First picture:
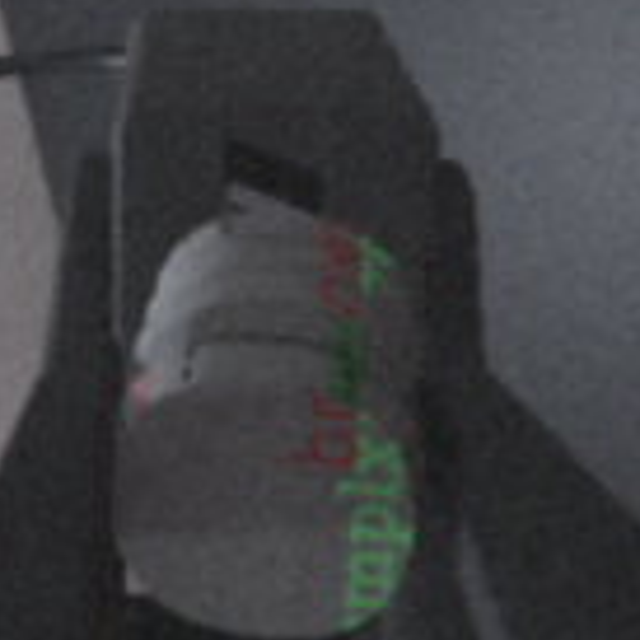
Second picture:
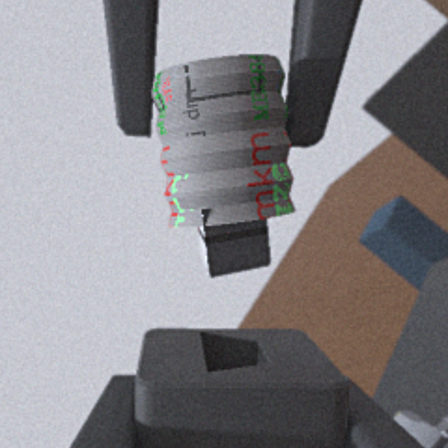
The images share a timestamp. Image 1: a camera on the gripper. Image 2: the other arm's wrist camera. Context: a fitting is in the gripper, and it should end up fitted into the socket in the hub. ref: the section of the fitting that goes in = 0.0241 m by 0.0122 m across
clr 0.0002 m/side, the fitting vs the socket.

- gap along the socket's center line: 17 mm
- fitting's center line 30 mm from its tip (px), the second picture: [219, 111]
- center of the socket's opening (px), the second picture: [233, 349]
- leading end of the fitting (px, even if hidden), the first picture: [286, 287]
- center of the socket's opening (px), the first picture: [275, 234]
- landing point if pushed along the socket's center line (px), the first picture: [275, 218]
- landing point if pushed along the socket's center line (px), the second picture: [232, 346]
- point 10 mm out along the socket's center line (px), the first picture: [281, 272]
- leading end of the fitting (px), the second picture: [234, 263]
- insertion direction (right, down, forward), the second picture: [-0.01, 0.99, 0.17]
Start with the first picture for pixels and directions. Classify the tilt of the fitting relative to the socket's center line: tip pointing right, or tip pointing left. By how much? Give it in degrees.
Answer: right, 7 degrees
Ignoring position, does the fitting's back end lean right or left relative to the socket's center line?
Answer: left
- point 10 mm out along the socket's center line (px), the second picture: [235, 302]
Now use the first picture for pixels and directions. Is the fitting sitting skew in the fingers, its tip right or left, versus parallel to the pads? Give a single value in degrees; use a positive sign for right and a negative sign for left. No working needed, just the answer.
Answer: 11
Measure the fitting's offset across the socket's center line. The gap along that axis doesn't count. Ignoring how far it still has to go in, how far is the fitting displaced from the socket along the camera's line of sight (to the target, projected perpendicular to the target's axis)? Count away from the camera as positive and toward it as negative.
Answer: -2 mm
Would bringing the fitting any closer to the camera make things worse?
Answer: Yes
